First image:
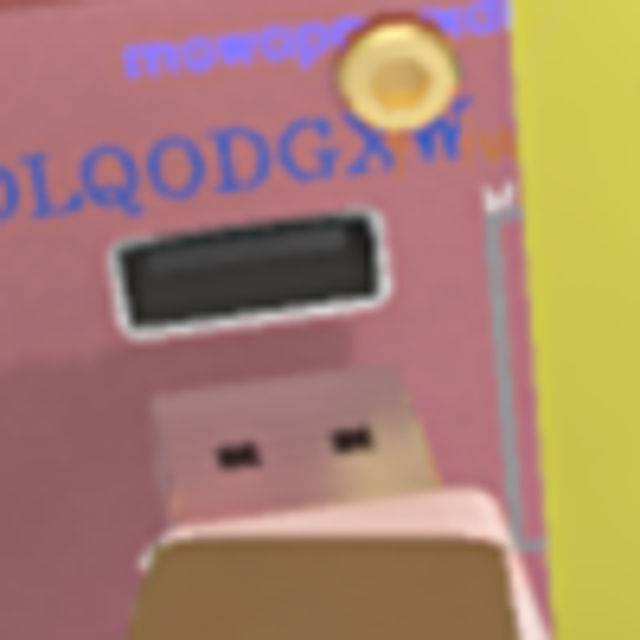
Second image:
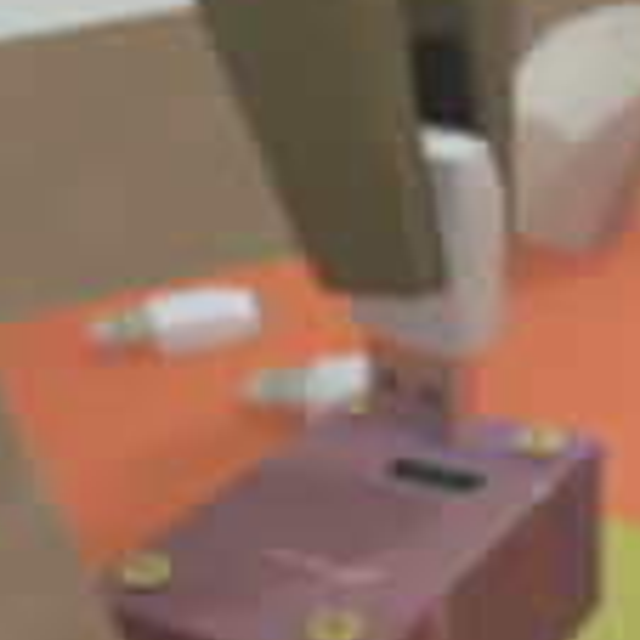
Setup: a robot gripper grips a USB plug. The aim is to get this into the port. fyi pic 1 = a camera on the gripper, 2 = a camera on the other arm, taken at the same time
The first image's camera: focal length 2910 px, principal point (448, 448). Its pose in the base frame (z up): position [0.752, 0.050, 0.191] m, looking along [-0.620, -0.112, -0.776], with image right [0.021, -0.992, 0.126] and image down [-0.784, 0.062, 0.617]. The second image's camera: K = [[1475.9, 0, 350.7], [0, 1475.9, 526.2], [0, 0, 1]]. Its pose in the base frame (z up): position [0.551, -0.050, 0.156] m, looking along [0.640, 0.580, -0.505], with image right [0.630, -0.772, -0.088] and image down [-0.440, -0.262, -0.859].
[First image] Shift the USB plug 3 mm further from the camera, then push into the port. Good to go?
No. That move goes the wrong way. Swing the USB plug's rear end 6 deg to the left, pivoting on its leading end. Turn it 4 deg anticlockwise, as seen from its rear end. Move the USB plug 3 mm nearer to the camera. Then push it straight in.
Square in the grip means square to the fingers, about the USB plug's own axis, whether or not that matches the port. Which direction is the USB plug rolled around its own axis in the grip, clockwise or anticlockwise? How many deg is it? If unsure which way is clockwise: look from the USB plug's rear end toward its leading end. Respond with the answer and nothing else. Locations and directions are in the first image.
0 deg
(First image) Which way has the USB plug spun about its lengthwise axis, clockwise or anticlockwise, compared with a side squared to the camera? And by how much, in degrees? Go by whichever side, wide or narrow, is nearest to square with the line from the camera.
Clockwise, 11 deg
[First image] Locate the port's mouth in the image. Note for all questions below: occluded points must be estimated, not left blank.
(250, 272)
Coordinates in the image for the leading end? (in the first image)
(275, 413)
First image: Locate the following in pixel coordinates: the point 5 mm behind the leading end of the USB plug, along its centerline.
(294, 477)
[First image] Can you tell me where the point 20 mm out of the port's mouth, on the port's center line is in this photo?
(283, 532)
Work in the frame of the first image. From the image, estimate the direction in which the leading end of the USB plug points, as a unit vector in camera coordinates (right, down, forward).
[-0.22, -0.61, 0.77]
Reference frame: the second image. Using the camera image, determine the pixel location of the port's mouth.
(434, 476)
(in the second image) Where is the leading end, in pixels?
(419, 426)
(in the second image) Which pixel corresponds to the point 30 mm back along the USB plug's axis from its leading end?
(424, 167)
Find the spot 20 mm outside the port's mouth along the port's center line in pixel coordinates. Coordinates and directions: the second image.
(423, 316)
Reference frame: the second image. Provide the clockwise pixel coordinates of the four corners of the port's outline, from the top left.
(376, 475), (400, 456), (493, 477), (470, 498)
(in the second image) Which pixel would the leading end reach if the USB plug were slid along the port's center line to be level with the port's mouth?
(424, 487)
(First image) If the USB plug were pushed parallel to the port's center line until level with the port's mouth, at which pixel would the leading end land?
(262, 317)
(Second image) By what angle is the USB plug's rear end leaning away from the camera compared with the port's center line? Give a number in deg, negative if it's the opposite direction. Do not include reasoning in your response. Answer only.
-3
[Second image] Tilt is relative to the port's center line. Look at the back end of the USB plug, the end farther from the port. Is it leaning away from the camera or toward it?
Toward it
